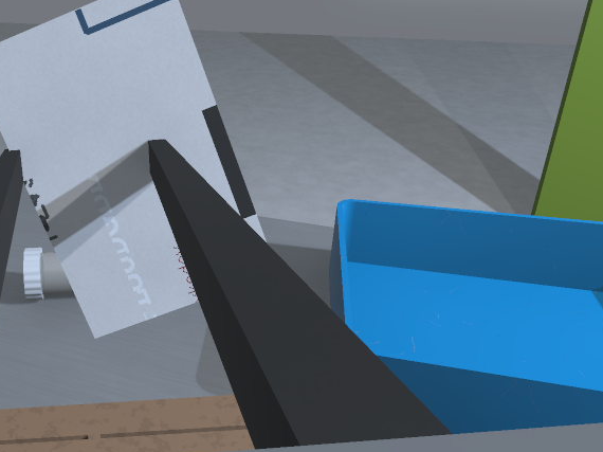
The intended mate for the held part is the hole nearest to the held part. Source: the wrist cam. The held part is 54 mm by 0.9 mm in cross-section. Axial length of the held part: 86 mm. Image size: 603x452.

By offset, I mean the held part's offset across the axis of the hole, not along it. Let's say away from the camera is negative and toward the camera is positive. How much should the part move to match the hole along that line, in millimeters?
+1.6 mm
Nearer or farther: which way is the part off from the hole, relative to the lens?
Farther
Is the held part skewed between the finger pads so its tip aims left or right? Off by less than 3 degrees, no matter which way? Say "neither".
right
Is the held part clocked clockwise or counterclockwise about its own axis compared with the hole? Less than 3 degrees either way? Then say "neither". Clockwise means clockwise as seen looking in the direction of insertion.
neither
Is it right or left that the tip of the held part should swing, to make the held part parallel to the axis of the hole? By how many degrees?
left, 21 degrees
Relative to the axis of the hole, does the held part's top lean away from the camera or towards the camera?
away
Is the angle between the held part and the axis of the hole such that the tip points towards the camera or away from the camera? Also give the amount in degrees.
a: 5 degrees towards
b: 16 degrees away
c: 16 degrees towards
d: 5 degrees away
a
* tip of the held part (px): (184, 306)
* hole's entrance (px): (189, 430)
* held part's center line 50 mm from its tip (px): (118, 145)
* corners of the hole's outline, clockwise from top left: (102, 434), (275, 423), (277, 427), (103, 438)
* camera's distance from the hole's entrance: 21.4 cm
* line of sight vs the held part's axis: 61 degrees
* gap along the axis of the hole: 44.8 mm
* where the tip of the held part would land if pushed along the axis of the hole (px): (182, 426)
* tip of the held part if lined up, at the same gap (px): (192, 310)
